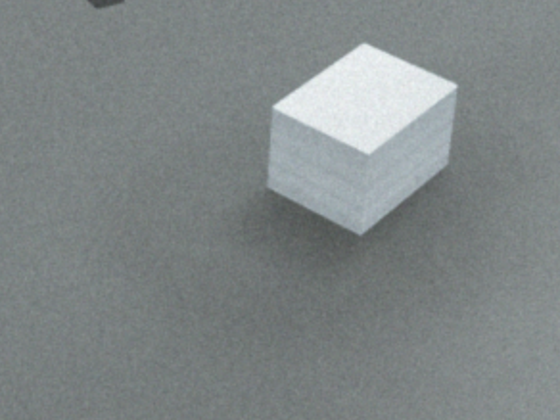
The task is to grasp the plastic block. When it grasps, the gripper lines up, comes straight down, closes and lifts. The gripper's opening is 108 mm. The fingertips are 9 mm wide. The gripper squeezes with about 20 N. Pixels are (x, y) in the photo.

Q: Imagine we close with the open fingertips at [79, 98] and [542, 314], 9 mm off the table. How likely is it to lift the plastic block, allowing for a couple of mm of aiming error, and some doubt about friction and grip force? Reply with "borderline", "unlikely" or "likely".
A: unlikely
